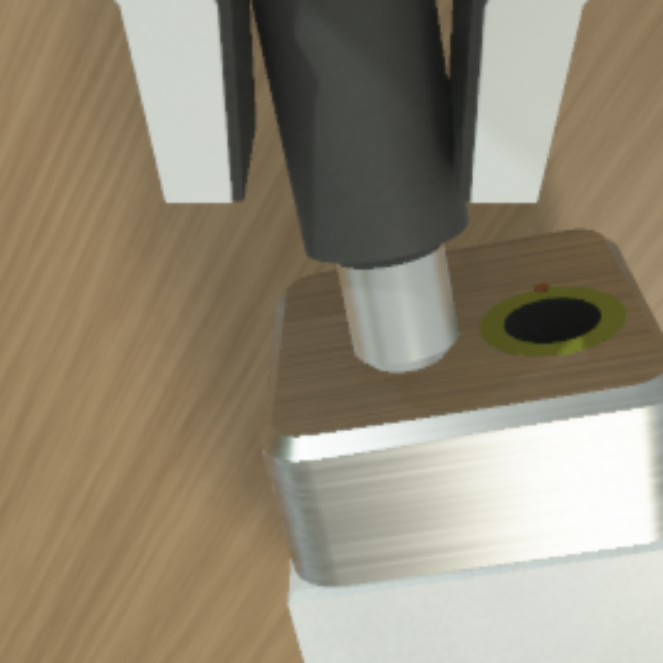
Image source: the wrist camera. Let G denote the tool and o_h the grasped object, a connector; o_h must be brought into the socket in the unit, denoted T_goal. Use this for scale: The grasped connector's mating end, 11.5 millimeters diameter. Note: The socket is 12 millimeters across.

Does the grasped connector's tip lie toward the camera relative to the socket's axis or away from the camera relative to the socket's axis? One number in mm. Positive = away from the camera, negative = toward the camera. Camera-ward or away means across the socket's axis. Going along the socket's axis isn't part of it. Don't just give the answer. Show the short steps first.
Tip at (408, 356), socket at (552, 320)
Gap along the axis ≈ 7.1 mm
Pushed straight in, it lands at (418, 410)
Its miss has a component of 70.9 px toward the camera
Scale that way ≈ 4.19 px/mm
Offset = 70.9 / 4.19 = 16.9 mm
Answer: -16.9

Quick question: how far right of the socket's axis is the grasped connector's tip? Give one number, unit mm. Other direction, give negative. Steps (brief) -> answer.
Tip at (408, 356), socket at (552, 320)
Gap along the axis ≈ 7.1 mm
Pushed straight in, it lands at (418, 410)
Its miss has a component of 144.4 px left
Scale that way ≈ 8.54 px/mm
Offset = 144.4 / 8.54 = 16.9 mm
Answer: -16.9

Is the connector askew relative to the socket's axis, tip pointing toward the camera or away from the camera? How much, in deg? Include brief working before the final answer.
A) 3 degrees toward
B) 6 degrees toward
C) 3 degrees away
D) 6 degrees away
If it were straight, the connector would be seen about 61° from end-on
It's seen about 67° from end-on
Its tail end leans 67 - 61 = 6° away from the camera, so its tip points toward the camera
Answer: B
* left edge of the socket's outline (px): (503, 327)
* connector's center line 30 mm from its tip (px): (357, 78)
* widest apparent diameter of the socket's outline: 98 px
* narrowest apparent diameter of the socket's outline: 45 px
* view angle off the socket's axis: 62 degrees
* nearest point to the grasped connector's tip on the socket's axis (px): (546, 267)
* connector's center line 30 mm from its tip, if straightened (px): (359, 85)
